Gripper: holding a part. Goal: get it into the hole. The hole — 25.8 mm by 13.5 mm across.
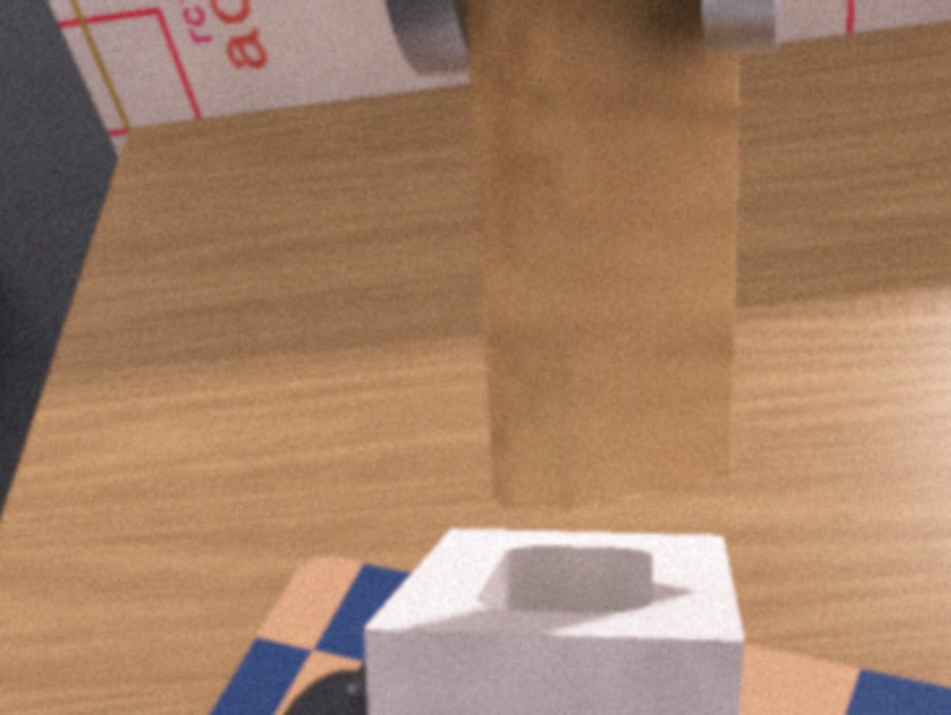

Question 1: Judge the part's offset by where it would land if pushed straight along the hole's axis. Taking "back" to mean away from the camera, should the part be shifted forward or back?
back

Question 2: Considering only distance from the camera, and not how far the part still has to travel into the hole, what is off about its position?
It is too close to the camera

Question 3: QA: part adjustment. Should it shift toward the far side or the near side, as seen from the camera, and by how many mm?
Far side, 6.4 mm

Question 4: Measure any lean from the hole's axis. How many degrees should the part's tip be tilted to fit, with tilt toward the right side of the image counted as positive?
-3°

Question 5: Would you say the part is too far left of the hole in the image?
No

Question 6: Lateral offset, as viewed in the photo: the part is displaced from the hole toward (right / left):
Right
